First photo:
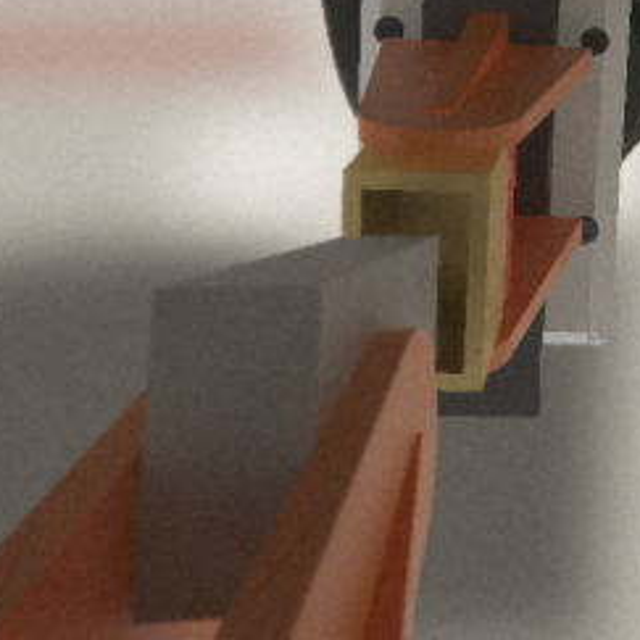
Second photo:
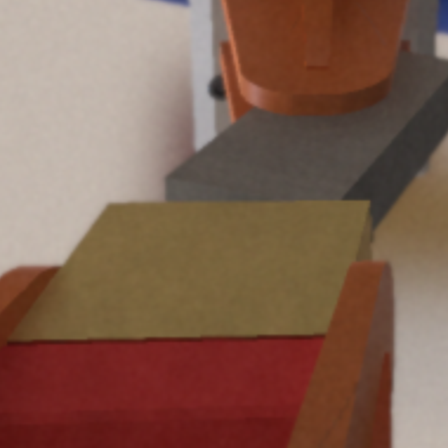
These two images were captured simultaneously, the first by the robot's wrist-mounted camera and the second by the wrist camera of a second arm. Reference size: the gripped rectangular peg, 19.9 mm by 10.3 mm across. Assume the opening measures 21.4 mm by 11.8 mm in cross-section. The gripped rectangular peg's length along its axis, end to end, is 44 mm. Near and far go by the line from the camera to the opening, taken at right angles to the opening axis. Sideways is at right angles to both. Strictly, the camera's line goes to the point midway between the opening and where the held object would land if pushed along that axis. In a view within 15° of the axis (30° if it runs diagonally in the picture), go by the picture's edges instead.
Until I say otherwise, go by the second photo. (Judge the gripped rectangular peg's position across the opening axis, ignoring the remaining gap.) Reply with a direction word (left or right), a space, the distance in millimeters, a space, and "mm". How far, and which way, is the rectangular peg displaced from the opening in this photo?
left 1.5 mm
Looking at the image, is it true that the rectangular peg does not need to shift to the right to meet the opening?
No
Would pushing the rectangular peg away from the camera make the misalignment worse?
Yes
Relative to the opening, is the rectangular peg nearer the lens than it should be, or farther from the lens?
Farther
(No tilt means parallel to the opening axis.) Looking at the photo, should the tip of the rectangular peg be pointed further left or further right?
It should be pointed further right.
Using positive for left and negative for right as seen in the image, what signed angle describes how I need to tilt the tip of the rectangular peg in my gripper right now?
-15°
